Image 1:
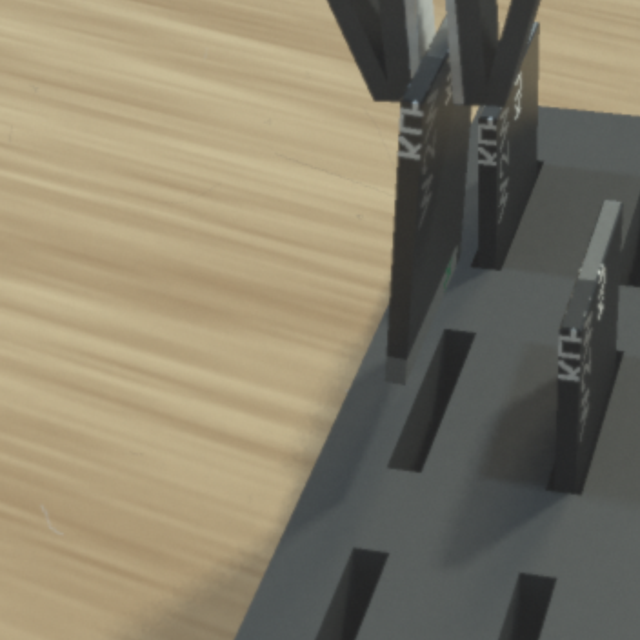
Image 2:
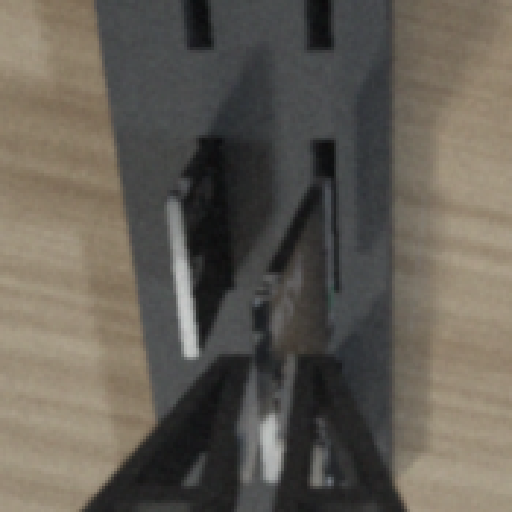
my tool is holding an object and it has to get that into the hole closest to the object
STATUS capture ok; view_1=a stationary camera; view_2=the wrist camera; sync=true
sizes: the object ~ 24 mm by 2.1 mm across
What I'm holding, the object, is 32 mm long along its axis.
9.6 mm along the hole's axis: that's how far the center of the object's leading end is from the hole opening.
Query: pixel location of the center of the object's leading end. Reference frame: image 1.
[423, 318]
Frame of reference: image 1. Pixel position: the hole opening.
[433, 397]
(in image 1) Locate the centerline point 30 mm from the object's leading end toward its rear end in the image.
[441, 59]
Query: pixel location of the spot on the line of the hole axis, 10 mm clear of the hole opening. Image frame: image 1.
[432, 319]
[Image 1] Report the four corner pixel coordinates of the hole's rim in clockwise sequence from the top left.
[444, 328], [476, 332], [421, 473], [386, 468]
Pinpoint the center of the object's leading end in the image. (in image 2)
[324, 254]
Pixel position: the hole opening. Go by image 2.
[326, 219]
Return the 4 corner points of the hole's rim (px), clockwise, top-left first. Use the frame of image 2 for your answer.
[310, 138], [335, 139], [340, 293], [316, 292]
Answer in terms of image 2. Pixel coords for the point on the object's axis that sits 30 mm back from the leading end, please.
[271, 386]
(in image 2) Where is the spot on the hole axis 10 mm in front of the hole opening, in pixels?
[316, 252]
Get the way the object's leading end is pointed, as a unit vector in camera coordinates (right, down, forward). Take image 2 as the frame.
[0.14, -0.46, 0.88]
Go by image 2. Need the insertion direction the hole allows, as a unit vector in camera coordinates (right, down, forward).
[0.07, -0.46, 0.89]
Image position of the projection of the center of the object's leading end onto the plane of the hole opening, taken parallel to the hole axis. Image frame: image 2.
[333, 223]
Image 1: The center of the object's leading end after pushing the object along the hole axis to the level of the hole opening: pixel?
[425, 393]
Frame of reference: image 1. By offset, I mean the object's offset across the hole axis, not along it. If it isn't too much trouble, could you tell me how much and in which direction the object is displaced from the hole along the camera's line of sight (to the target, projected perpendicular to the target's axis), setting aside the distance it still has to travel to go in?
0.8 mm away from the camera
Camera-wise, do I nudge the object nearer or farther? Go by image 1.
nearer
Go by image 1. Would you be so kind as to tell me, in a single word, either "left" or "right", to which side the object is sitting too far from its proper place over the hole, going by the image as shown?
left
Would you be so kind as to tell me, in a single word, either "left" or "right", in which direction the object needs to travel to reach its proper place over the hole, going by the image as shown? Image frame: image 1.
right
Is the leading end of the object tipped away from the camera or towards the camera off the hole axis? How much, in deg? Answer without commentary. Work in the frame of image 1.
Away, 1°
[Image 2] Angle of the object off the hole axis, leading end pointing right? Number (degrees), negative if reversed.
4
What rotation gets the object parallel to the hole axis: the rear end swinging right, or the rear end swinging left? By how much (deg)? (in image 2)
Right, 4°
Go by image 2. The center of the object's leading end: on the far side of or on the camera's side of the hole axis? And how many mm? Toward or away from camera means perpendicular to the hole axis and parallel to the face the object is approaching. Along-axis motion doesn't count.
Far side, 0.3 mm
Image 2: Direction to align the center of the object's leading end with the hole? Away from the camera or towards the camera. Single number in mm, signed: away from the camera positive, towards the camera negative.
-0.3
